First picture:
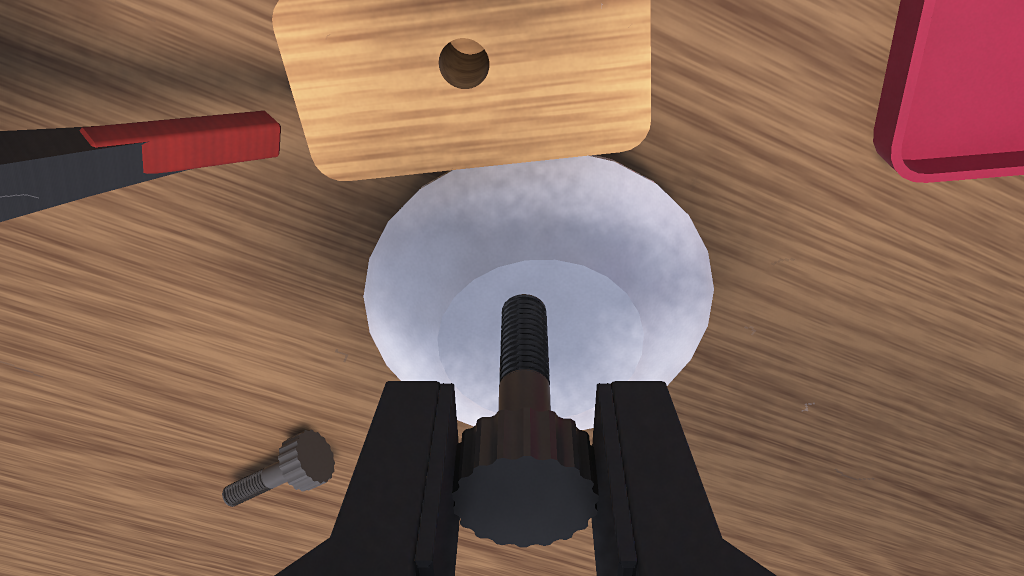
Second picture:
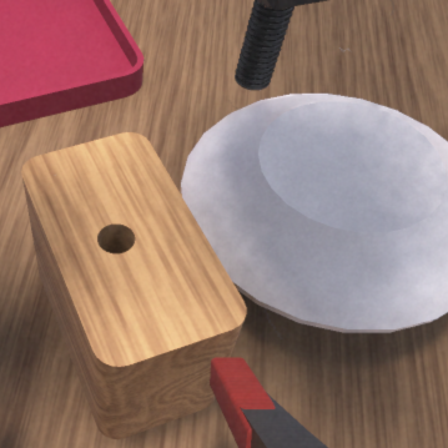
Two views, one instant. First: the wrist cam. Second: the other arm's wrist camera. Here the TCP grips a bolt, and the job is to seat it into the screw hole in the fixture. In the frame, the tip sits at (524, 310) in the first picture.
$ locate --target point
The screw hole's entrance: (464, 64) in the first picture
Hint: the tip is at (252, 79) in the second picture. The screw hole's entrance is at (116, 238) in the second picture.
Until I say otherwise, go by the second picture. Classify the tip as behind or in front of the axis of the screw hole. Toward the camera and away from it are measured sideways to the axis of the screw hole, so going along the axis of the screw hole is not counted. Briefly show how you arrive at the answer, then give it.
The second picture: tip at (252, 79), screw hole at (116, 238)
The first picture: tip at (524, 310), screw hole at (464, 64)
Let g be the gap along the axis, d the offset away from the second picture's camera, and s the offset to the right in the second picture
s ≈ 25.9 mm
In the second picture it looks 34.7 mm out along the axis: 0.62 g + 0.78 d - 0.11 s = 34.7
In the first picture it looks 17.5 mm across the axis (right is positive): 0.98 d - 0.2 s = 17.5
Solving: g = 31.4 mm, d = 23.1 mm
Answer: behind
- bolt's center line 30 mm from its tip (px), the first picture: (524, 445)
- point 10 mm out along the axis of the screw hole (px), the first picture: (460, 81)
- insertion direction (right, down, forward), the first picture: [-0.01, -0.57, 0.82]
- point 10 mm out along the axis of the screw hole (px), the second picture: (116, 211)
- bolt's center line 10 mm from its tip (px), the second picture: (264, 38)
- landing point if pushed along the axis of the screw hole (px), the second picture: (227, 182)
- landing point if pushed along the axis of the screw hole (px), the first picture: (521, 221)
